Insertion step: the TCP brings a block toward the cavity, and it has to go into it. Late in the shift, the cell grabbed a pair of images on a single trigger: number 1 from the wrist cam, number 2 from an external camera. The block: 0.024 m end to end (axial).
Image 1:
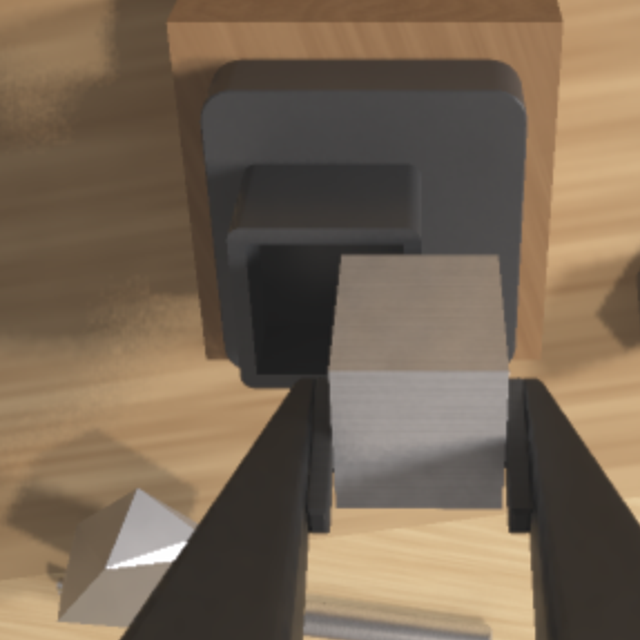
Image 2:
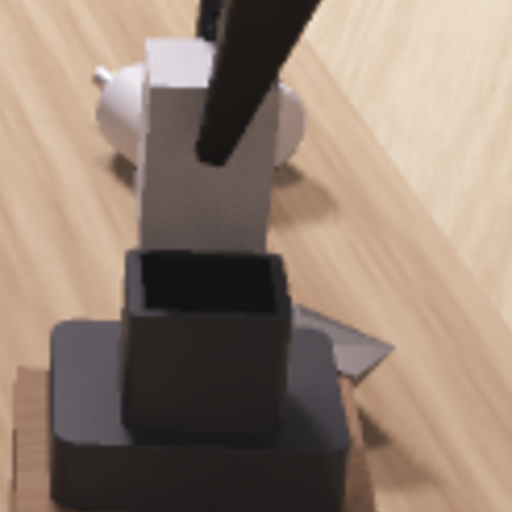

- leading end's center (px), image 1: (419,321)
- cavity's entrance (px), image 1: (327,312)
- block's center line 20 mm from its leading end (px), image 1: (419,418)
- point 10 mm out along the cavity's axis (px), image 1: (322,356)
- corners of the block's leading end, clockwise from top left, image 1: (341,255), (498,255), (492,383), (346,383)
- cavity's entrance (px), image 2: (208,283)
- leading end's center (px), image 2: (198,225)
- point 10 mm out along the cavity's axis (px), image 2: (213,218)
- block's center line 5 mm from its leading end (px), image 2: (201,193)
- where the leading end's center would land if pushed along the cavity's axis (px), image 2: (196,250)
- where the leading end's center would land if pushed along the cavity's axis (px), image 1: (419,304)
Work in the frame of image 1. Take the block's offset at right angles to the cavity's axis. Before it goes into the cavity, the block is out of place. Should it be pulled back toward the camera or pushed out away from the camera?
Pushed out
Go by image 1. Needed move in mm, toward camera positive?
-1.9 mm
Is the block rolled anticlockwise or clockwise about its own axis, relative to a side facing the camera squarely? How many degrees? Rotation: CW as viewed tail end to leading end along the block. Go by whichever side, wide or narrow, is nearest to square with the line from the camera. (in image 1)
0 degrees
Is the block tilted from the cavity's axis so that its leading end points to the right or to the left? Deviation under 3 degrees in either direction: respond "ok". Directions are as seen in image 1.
ok
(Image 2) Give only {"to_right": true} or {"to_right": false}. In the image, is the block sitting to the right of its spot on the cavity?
{"to_right": false}
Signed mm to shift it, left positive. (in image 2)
-2.1 mm
